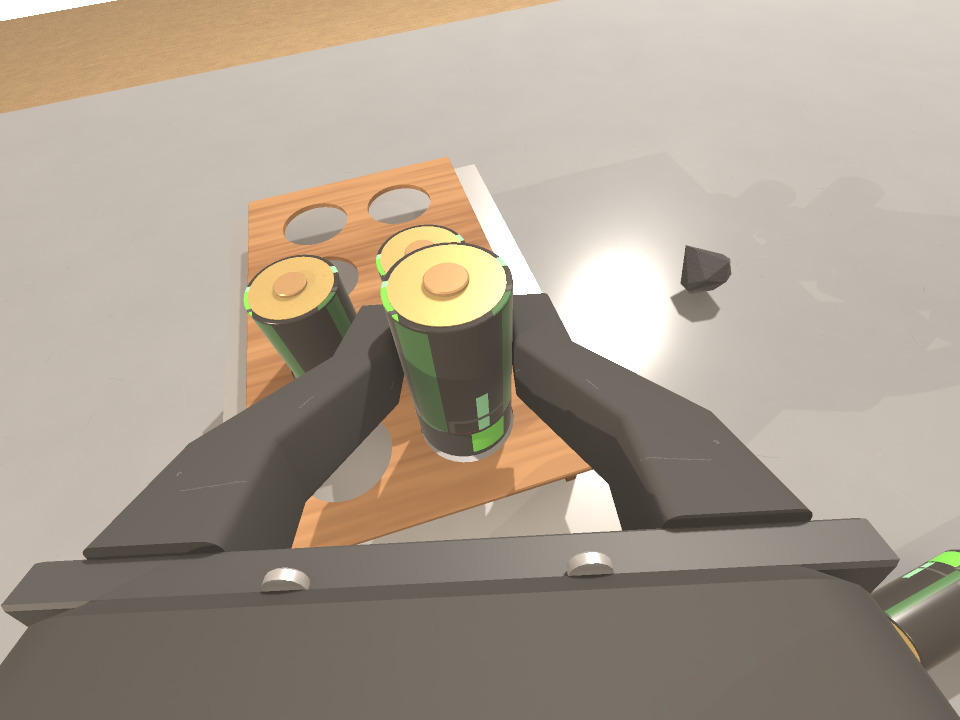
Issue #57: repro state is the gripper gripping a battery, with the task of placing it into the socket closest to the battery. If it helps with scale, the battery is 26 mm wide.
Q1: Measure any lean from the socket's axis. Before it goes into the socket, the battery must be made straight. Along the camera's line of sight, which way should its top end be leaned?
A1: Toward the camera
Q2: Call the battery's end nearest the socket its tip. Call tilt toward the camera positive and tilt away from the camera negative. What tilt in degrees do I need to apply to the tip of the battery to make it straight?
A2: -3°
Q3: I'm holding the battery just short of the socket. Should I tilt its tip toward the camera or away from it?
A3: Away from the camera.
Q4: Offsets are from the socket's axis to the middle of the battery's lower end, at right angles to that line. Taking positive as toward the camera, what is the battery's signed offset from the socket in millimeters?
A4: +1.5 mm
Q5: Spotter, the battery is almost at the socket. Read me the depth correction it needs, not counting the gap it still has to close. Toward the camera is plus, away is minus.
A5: -1.5 mm
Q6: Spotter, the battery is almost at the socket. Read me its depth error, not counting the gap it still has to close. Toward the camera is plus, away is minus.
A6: +1.5 mm
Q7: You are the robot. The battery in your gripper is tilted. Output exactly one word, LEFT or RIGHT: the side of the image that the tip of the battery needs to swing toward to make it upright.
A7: RIGHT
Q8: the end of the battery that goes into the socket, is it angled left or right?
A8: left
